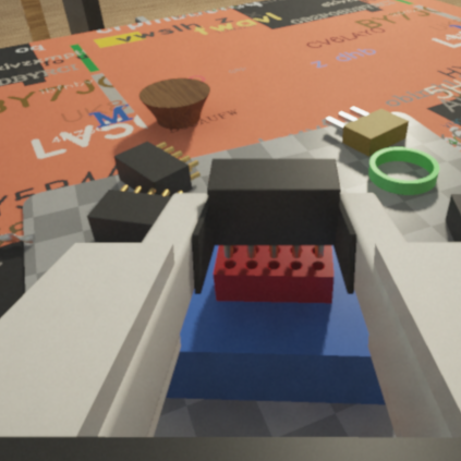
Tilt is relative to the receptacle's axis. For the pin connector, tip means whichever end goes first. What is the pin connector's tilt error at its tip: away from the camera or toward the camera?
The tip is off by 3° away from the camera.
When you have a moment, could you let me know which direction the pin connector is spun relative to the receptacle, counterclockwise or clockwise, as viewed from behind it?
Counterclockwise
